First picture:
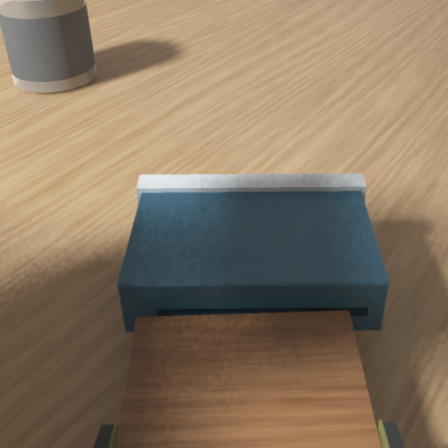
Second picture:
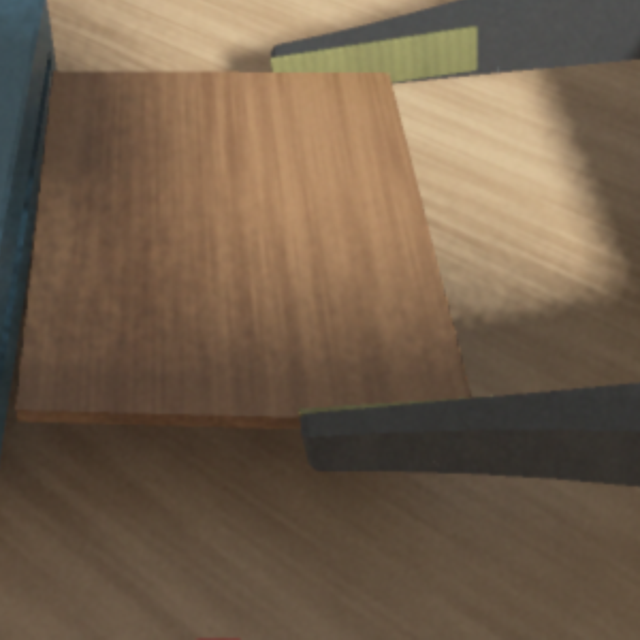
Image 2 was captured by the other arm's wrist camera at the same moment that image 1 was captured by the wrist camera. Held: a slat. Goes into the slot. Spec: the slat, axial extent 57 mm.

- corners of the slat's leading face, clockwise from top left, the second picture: (52, 70), (53, 84), (16, 421), (14, 409)
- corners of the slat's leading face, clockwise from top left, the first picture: (136, 316), (348, 309), (347, 316), (137, 323)
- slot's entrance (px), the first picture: (262, 312)
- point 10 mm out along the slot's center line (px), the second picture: (92, 193)
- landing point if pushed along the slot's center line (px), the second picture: (23, 220)
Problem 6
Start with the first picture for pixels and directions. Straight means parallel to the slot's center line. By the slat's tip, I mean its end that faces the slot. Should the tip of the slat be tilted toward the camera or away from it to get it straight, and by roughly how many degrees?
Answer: Away from the camera, 3°
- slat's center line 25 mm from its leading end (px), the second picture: (204, 222)
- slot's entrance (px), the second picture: (28, 193)
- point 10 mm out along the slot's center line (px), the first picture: (263, 338)
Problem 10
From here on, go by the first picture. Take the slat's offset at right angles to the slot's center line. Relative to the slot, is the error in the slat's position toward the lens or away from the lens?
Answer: Toward the lens
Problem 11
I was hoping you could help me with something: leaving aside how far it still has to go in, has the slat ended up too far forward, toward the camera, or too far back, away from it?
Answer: forward
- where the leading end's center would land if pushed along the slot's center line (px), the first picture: (243, 311)
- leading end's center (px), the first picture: (243, 316)
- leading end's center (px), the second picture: (37, 220)
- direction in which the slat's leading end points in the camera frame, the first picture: [-0.04, -0.57, 0.82]
